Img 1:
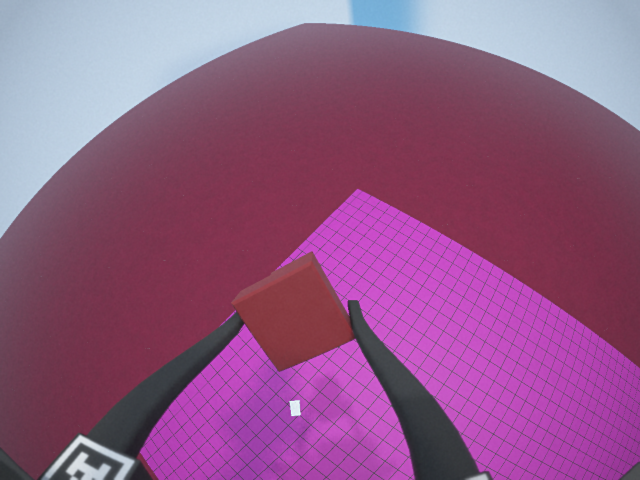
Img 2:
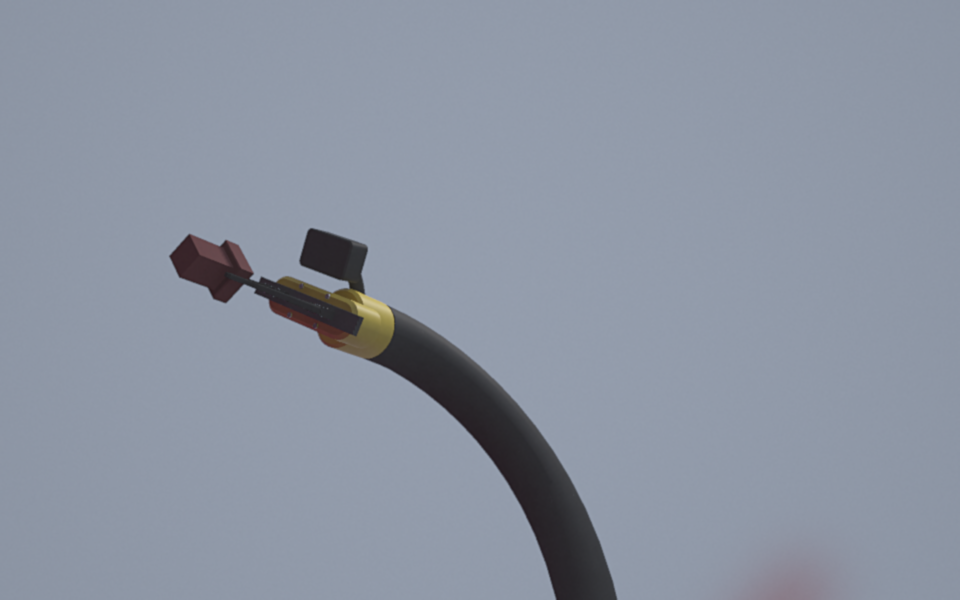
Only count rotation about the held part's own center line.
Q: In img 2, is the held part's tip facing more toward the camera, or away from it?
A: toward
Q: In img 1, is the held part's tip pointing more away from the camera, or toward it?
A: away
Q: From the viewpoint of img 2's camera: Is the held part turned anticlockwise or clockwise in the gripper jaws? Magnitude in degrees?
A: clockwise, 29°
